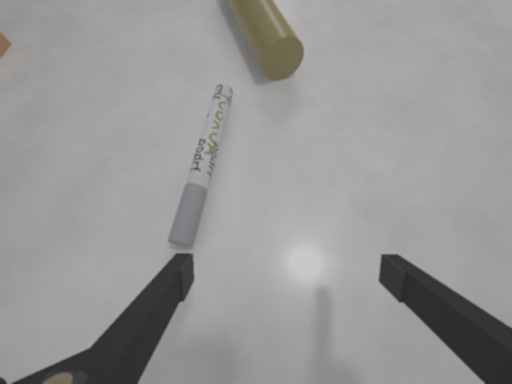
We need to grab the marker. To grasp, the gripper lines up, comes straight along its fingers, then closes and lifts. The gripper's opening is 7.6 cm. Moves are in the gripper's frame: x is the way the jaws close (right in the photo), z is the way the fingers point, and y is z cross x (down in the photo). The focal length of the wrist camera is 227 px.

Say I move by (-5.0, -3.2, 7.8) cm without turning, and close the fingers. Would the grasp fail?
No

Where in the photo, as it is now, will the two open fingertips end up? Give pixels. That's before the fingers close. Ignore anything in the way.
(152, 173) and (256, 173)
